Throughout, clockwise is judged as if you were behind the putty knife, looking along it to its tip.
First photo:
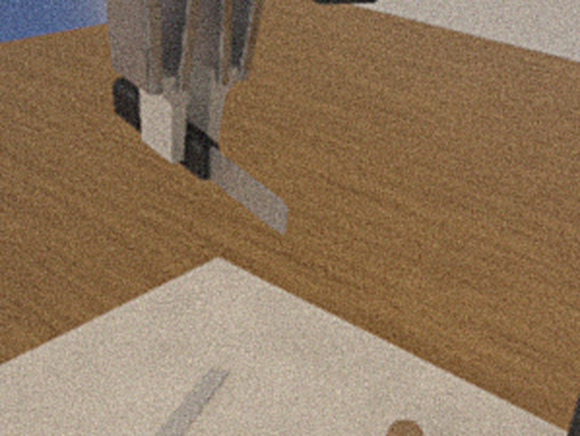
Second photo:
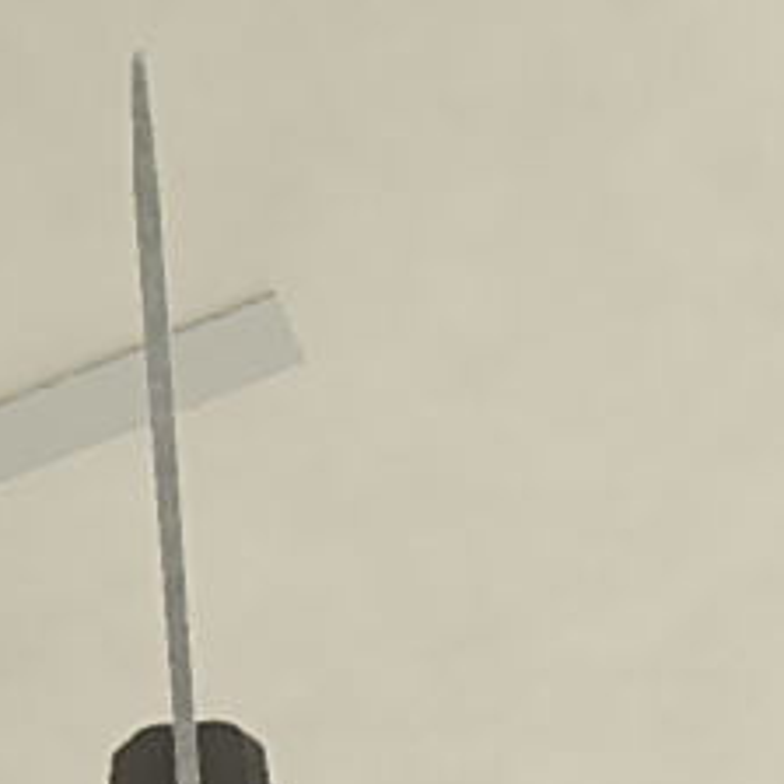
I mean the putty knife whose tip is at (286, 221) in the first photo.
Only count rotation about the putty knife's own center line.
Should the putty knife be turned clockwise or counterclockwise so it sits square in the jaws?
counterclockwise
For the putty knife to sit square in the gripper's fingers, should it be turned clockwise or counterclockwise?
counterclockwise
